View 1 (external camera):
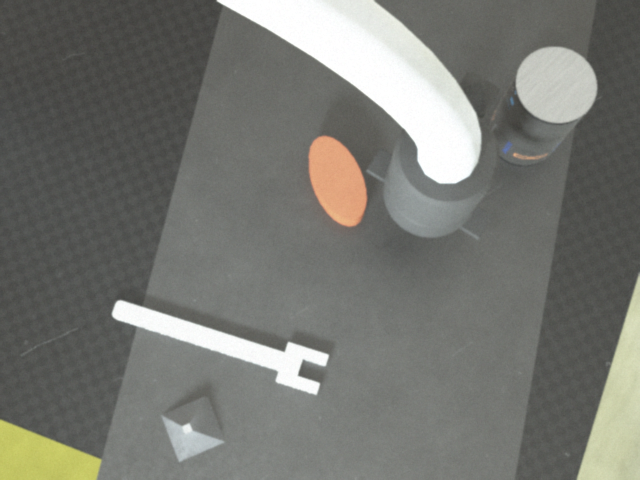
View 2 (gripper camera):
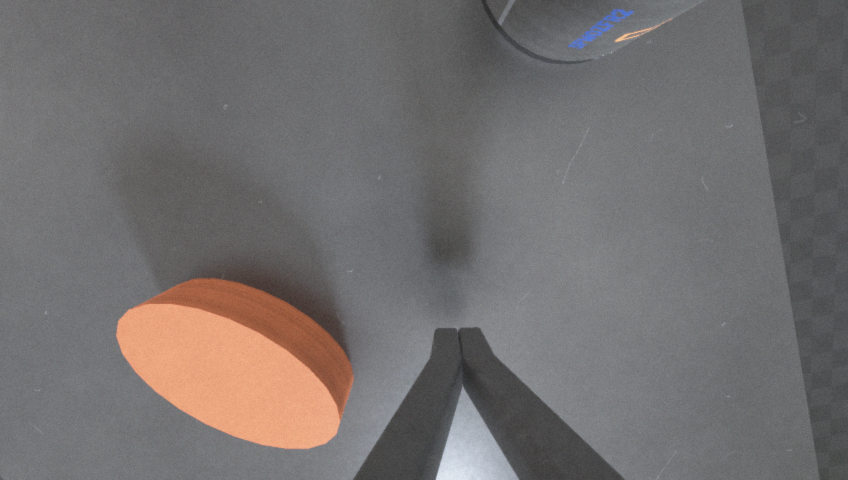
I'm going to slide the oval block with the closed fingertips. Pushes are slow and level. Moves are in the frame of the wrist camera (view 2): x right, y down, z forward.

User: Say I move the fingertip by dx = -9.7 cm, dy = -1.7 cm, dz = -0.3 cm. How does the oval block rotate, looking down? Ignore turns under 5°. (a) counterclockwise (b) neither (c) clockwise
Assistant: a
